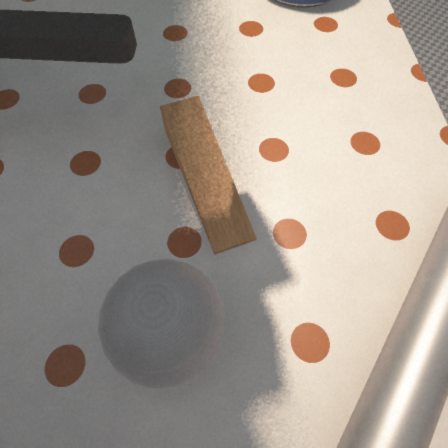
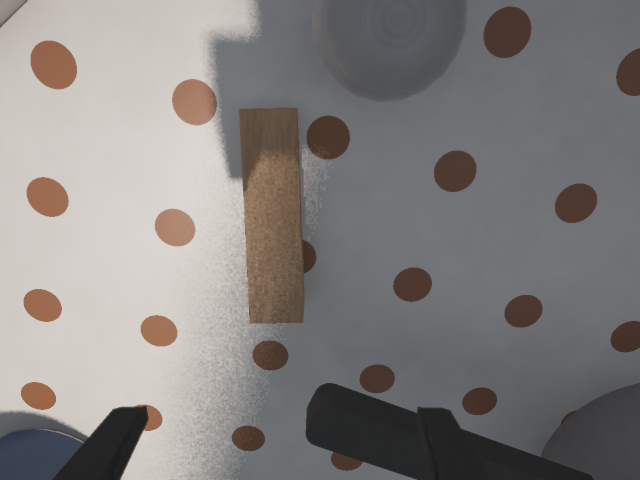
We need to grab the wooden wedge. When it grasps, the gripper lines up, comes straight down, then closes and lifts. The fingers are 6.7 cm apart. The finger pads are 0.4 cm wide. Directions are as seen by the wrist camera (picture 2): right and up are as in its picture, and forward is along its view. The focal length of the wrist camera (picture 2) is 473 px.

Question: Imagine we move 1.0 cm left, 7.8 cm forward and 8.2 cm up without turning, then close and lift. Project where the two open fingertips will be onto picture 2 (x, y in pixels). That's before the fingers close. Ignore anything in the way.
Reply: (192, 146) and (353, 146)

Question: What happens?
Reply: A finger catches its edge, and pushes it aside.

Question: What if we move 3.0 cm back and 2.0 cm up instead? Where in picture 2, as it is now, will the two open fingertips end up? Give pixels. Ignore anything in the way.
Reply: (88, 366) and (450, 367)

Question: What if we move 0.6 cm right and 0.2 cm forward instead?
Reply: (173, 409) and (437, 410)
